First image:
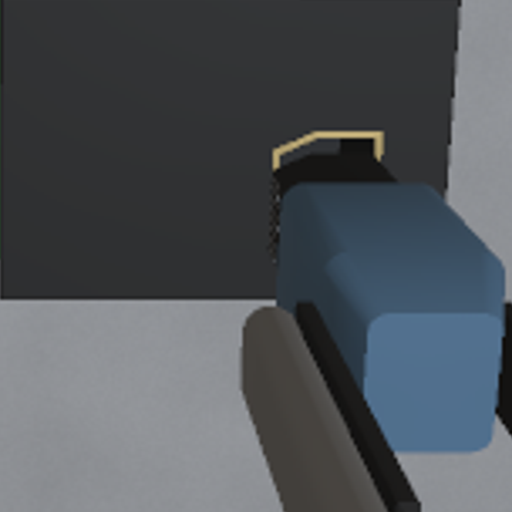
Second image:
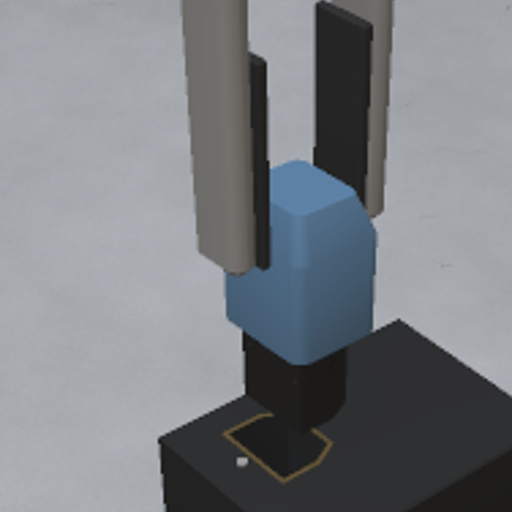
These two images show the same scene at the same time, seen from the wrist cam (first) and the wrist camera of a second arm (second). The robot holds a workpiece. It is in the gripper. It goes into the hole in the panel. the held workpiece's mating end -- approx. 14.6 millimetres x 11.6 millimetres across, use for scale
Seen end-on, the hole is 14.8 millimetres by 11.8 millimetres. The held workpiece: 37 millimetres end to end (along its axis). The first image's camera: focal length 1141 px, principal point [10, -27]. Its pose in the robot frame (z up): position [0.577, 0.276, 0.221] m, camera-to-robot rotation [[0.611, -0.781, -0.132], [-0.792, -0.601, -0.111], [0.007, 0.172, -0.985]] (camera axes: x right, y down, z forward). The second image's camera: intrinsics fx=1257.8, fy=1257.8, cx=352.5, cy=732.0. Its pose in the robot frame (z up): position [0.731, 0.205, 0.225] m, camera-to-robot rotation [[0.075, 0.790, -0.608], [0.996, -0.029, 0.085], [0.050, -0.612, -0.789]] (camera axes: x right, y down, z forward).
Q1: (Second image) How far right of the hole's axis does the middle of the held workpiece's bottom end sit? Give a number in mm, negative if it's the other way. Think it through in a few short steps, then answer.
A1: Leading end at [299, 401], hole at [282, 442]
Gap along the axis ≈ 7.6 mm
Pushed straight in, it lands at [298, 438]
Its miss has a component of 16.5 px right
Scale that way ≈ 5.84 px/mm
Offset = 16.5 / 5.84 = 2.8 mm
Answer: +2.8
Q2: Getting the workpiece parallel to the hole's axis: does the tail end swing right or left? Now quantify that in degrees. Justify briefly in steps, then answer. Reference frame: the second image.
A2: Leading end at [299, 401]
30 mm back along its center line: [299, 232]
If it were straight, that would be at [302, 235]
The difference has a component of 3.7 px left
At about 6.75 px/mm, that's 3.7 / 6.75 = 0.5 mm
Its tail end leans asin(0.5 / 30) = 1° that way, so its leading end points right
Answer: 1° right
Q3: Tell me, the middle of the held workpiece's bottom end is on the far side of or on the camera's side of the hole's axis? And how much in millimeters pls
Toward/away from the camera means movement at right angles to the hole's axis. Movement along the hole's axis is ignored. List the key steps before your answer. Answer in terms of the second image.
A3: The second image: leading end at [299, 401], hole at [282, 442]
The first image: leading end at [318, 209], hole at [325, 193]
Let g be the gap along the axis, d the offset away from the second image's camera, and s the offset to the right in the second image
s ≈ 2.8 mm
In the second image it looks 6.6 mm out along the axis: 0.77 g + 0.63 d - 0.01 s = 6.6
In the first image it looks -1.7 mm across the axis (right is positive): -0.98 d - 0.2 s = -1.7
Solving: g = 7.7 mm, d = 1.2 mm
Answer: 1.2 mm to the far side
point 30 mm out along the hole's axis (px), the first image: [409, 303]
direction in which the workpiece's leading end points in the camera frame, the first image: [0.00, -0.21, 0.98]
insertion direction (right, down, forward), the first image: [-0.01, -0.17, 0.99]
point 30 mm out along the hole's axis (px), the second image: [283, 285]
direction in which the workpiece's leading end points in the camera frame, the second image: [-0.03, 0.64, 0.77]
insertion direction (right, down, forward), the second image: [-0.05, 0.61, 0.79]
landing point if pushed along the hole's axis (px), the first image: [302, 186]
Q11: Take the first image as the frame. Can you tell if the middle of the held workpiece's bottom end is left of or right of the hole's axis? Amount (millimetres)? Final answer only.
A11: 2.9 mm left
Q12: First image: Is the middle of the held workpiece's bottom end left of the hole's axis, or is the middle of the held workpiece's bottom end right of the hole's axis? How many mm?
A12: 2.9 mm left
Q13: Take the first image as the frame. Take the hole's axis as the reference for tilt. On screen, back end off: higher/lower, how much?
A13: Lower, 2°
